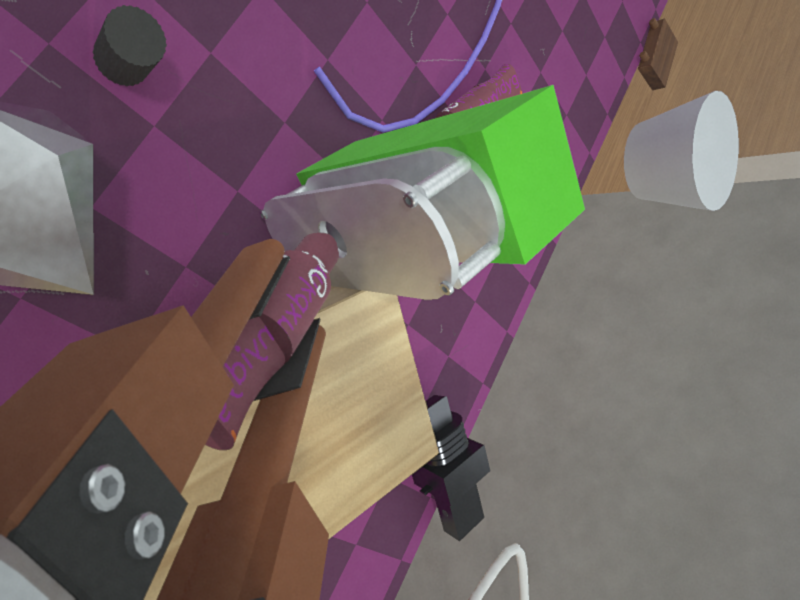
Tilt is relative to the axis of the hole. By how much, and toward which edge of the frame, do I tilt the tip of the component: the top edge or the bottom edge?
12.6° toward the bottom edge
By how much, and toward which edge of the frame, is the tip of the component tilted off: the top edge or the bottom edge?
12.6° toward the top edge
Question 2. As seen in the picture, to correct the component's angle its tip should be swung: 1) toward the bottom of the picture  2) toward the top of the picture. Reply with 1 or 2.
1
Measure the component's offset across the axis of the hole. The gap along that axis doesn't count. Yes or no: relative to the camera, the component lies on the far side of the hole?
Yes
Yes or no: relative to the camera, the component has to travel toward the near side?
Yes
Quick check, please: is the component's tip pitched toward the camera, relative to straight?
No
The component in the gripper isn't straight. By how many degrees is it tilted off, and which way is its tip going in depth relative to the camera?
28.5°, tip away from the camera
